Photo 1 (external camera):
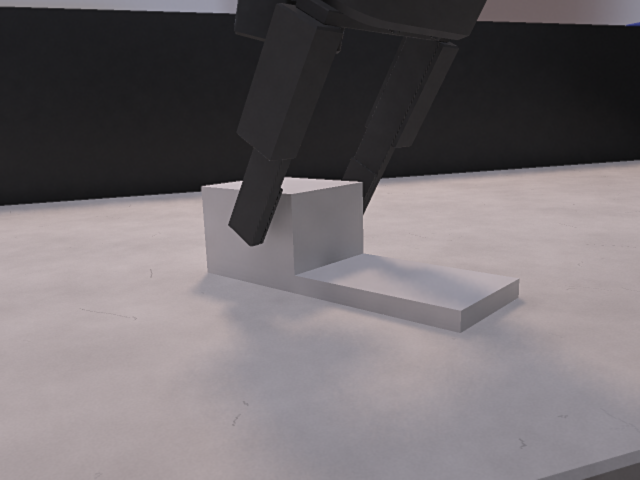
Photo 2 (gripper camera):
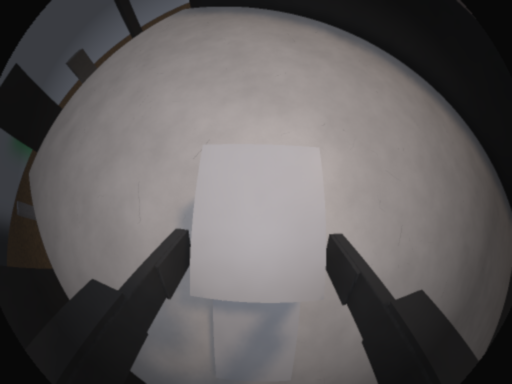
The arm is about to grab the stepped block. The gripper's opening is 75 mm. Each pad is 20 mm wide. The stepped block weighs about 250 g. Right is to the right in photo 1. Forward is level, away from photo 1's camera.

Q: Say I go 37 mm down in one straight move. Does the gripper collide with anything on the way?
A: Yes
